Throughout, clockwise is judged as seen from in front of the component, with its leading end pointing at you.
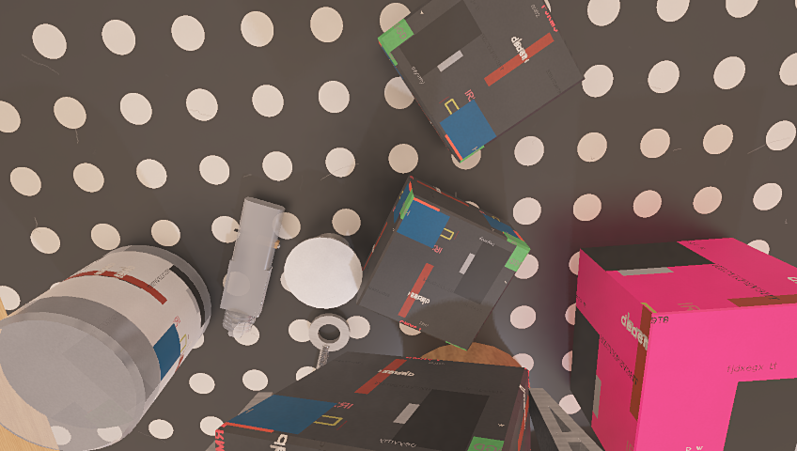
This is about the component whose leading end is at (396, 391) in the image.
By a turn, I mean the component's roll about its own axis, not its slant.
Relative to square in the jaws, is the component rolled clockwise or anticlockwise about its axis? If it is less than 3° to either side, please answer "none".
Clockwise
